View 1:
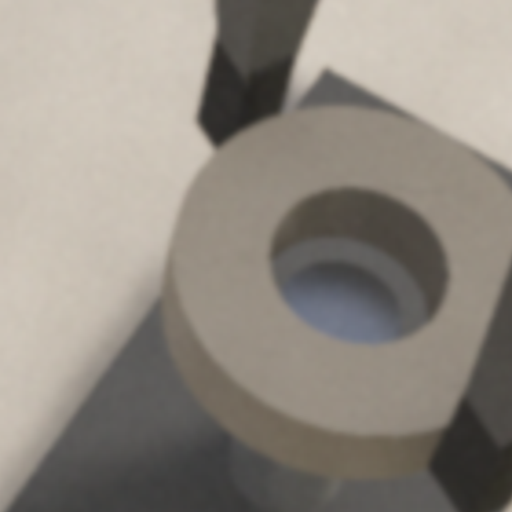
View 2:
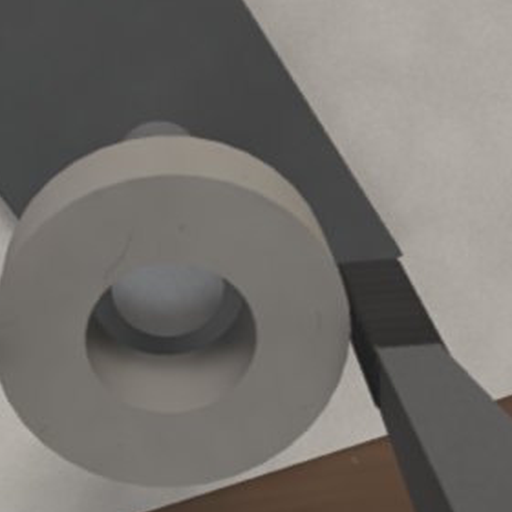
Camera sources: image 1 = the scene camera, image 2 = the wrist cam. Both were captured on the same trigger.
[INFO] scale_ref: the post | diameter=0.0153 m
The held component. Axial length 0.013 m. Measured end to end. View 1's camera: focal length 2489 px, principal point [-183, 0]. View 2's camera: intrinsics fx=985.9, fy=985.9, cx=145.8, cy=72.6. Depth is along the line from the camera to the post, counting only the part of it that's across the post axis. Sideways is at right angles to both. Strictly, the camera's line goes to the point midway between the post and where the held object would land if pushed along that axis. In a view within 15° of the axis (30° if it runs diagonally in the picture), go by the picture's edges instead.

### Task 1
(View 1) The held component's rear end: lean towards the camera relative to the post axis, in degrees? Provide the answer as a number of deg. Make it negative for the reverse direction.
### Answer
0
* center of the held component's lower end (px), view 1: [341, 313]
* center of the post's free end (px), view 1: [340, 315]
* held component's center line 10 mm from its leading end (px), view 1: [355, 274]
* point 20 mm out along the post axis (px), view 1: [369, 235]
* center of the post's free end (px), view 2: [167, 287]
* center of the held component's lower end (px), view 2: [167, 287]
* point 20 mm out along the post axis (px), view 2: [173, 374]
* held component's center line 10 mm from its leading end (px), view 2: [170, 328]
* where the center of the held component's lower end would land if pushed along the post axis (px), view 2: [167, 286]
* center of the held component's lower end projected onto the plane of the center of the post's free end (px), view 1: [340, 314]
